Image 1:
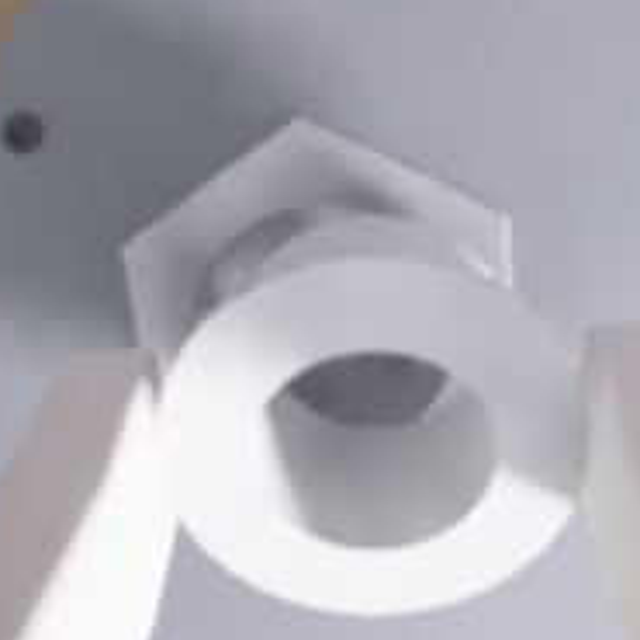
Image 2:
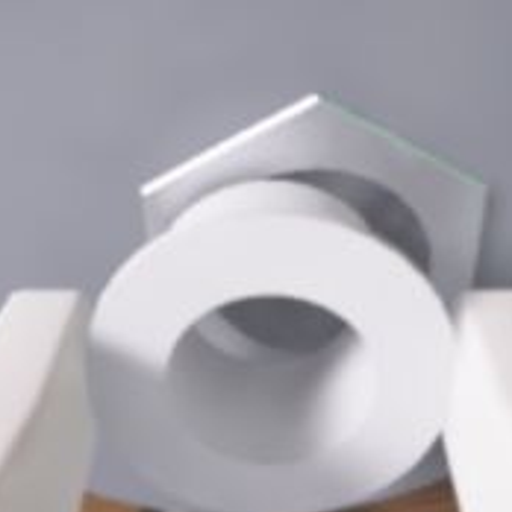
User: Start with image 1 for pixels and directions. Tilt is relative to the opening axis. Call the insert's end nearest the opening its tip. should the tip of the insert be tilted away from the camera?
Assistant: yes
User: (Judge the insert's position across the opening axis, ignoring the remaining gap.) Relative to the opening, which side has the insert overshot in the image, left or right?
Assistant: Right
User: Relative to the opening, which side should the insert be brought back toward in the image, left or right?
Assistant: Left
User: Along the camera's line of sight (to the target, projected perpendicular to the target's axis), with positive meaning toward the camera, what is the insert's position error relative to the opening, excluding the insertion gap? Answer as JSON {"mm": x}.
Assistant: {"mm": 1}
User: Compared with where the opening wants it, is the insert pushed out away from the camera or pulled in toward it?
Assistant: Pulled in
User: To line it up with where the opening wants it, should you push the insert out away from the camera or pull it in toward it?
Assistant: Push out
